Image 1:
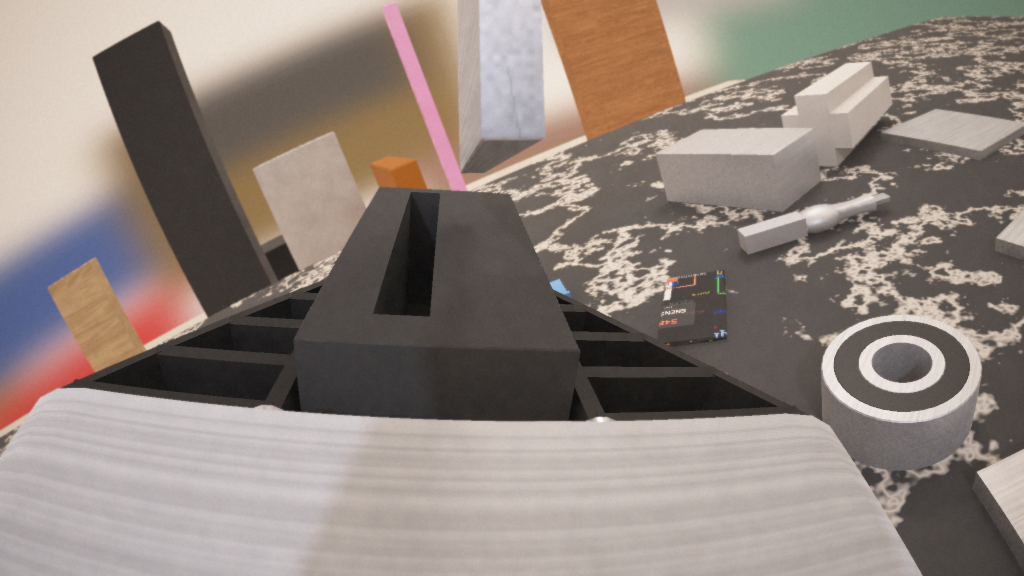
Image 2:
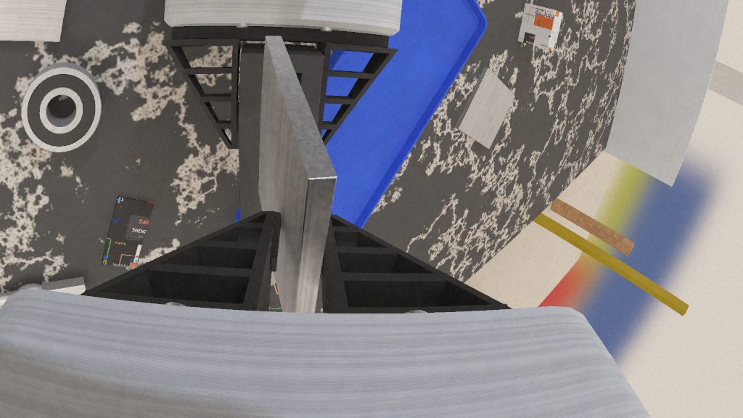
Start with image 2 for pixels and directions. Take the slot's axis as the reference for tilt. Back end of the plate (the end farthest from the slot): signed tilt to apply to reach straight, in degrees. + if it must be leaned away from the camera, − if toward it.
-14°
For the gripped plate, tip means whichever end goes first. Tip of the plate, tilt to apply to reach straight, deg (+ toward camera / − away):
-14°
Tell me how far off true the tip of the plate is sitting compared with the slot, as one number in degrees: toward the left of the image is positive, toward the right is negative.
3°
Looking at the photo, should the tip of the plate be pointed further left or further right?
It should be pointed further right.
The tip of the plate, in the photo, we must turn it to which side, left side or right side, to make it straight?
right
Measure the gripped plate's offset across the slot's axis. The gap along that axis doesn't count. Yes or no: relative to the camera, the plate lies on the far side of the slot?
No
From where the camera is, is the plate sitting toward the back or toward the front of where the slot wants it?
front
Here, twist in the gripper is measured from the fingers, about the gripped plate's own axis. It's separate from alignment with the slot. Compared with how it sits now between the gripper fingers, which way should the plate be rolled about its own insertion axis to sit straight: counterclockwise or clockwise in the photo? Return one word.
counterclockwise
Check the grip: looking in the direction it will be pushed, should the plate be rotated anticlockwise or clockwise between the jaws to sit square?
It should be rotated anticlockwise between the jaws.
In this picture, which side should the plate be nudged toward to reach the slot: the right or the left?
It should be nudged toward the right.
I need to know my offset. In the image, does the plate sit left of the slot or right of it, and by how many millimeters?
Left of it, 6.4 mm
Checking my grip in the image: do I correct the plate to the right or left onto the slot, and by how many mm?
Right, 6.4 mm
